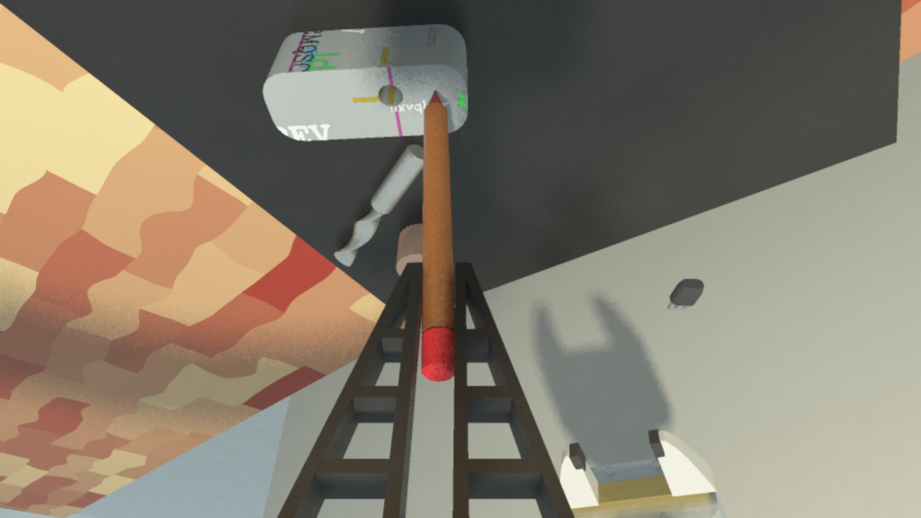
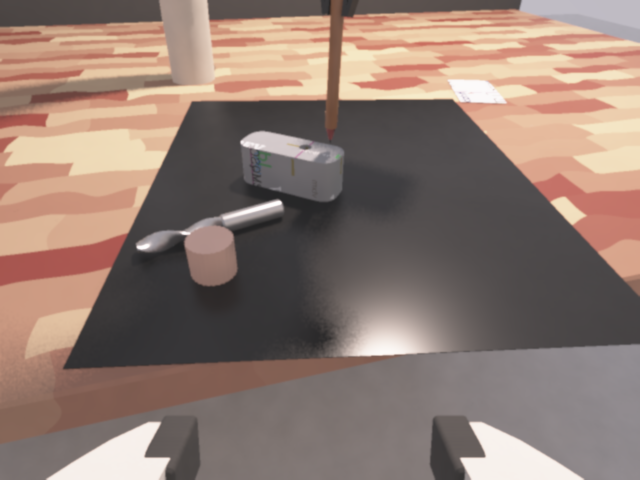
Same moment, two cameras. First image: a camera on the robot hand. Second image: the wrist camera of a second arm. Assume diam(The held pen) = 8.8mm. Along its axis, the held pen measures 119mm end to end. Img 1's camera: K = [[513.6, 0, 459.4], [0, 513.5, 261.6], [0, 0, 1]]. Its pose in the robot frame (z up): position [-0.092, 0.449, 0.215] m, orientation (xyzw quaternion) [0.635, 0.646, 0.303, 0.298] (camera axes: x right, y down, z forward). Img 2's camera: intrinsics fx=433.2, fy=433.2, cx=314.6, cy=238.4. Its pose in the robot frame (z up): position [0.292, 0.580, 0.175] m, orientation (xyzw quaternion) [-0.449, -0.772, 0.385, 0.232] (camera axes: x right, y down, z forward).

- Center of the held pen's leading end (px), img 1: (435, 91)
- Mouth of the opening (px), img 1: (390, 96)
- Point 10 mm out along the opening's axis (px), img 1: (388, 110)
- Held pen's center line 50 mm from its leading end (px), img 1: (436, 181)
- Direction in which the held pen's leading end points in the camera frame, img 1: [-0.04, -0.79, 0.61]
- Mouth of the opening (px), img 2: (305, 147)
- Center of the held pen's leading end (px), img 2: (330, 143)
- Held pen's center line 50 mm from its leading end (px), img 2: (333, 76)
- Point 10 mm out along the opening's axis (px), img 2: (305, 134)
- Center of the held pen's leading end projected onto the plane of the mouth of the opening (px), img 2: (329, 149)
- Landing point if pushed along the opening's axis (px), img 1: (435, 83)
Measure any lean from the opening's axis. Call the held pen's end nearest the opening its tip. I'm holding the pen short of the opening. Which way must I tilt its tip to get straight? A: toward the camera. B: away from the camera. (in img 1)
B
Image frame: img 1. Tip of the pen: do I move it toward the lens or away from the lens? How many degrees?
Away from the lens, 2°
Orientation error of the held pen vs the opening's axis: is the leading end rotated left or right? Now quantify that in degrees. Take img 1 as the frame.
Left, 2 degrees
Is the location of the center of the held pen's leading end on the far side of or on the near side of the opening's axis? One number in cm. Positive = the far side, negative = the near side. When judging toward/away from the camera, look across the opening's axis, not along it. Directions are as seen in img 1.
-0.83
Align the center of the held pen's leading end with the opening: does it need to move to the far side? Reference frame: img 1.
Yes
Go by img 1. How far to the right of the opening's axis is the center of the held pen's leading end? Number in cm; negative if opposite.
+1.72
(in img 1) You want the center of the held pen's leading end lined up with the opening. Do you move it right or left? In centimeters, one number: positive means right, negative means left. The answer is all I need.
-1.72
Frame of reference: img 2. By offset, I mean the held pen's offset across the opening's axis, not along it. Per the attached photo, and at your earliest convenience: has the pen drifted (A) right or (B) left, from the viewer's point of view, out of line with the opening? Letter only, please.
A
